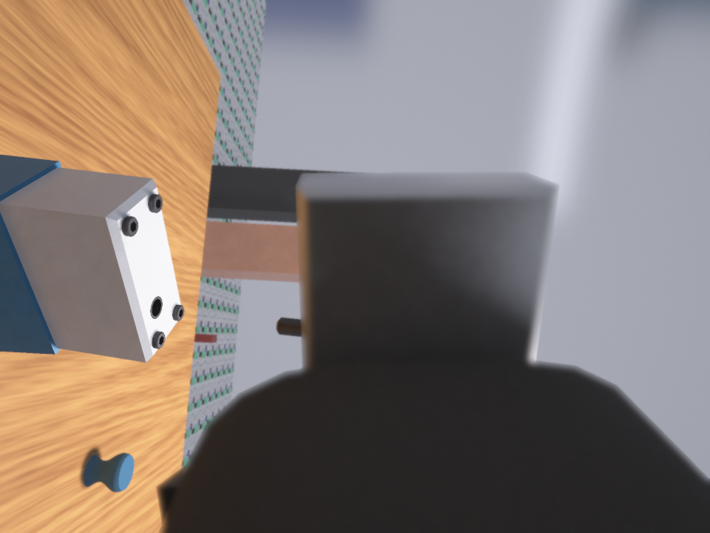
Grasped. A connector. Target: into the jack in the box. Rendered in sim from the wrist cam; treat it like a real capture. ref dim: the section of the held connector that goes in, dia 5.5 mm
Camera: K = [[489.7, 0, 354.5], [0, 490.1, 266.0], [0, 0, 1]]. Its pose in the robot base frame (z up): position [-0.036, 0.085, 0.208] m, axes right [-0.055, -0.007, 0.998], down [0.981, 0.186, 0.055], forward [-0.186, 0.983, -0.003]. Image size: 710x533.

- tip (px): (278, 325)
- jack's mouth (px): (156, 307)
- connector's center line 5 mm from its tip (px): (293, 327)
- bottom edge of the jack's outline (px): (154, 316)
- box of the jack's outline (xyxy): [151, 298, 161, 316]
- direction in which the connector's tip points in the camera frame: [-0.97, -0.07, 0.21]
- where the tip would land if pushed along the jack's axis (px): (156, 307)
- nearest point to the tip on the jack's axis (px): (278, 325)
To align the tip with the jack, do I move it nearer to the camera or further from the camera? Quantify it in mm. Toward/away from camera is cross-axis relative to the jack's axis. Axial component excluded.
0.0 mm
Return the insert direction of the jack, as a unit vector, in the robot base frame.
[-0.09, 0.09, -0.99]
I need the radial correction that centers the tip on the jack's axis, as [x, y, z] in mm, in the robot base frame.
[0.0, 0.0, 0.0]
